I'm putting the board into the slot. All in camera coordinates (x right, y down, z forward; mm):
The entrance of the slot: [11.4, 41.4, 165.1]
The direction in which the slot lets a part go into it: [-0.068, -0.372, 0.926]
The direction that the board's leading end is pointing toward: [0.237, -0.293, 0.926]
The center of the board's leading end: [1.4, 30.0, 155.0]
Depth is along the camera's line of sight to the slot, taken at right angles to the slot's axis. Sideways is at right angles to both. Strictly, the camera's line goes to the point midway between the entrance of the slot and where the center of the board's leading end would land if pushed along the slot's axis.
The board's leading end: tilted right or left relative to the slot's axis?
right
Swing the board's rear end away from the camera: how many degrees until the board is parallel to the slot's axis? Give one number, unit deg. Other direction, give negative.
7
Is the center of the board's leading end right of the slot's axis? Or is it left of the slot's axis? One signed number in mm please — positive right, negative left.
-7.8
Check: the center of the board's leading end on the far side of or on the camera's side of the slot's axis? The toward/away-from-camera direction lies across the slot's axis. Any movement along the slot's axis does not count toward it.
camera's side
